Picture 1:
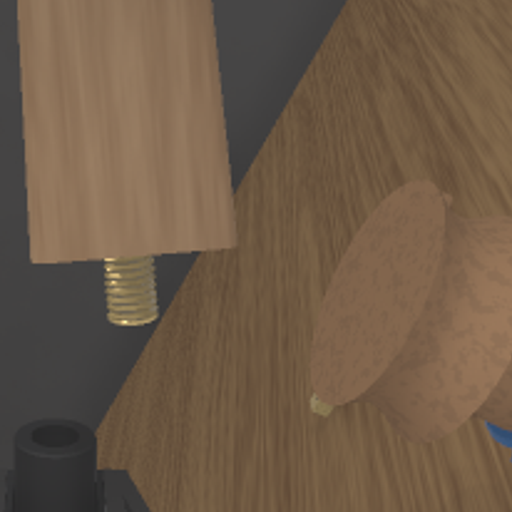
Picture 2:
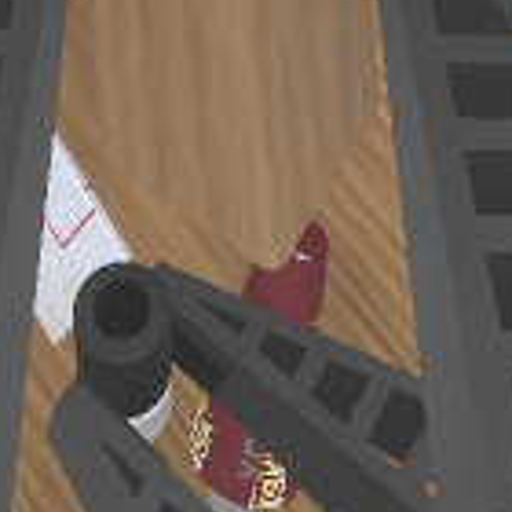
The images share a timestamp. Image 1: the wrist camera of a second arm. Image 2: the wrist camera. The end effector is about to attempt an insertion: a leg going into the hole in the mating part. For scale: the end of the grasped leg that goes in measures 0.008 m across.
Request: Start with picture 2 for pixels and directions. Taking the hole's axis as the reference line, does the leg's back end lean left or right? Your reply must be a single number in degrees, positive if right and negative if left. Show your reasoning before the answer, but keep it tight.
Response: Tip at (248, 181)
30 mm back along its center line: (235, 44)
If it were straight, that would be at (249, 32)
The difference has a component of 14.8 px left
At about 7.53 px/mm, that's 14.8 / 7.53 = 2.0 mm
Its back end leans asin(2.0 / 30) = 4° that way, so its tip points right
Final answer: -4
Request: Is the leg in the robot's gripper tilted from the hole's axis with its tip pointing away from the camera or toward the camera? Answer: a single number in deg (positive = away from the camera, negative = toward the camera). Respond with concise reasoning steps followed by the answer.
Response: Tip at (248, 181)
30 mm back along its center line: (235, 44)
If it were straight, that would be at (249, 32)
The difference has a component of 11.5 px toward the camera
At about 6.48 px/mm, that's 11.5 / 6.48 = 1.8 mm
Its back end leans asin(1.8 / 30) = 3° that way, so its tip points away from the camera
Final answer: +3
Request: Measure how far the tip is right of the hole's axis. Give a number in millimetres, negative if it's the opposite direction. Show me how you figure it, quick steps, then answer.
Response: Tip at (248, 181), hole at (121, 309)
Gap along the axis ≈ 26.7 mm
Pushed straight in, it lands at (246, 298)
Its miss has a component of 125.7 px right
Scale that way ≈ 6.62 px/mm
Offset = 125.7 / 6.62 = 19.0 mm
Final answer: +19.0
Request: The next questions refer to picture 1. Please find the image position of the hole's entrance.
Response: (54, 435)
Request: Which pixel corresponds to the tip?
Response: (133, 317)
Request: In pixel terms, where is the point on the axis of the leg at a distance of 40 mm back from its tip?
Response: (112, 59)
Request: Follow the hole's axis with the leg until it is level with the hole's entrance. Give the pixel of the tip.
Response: (130, 478)
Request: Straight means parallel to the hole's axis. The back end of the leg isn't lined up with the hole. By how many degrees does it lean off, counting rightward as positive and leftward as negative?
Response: -5°
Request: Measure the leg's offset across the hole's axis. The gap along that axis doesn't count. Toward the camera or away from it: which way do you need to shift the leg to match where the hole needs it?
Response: Away
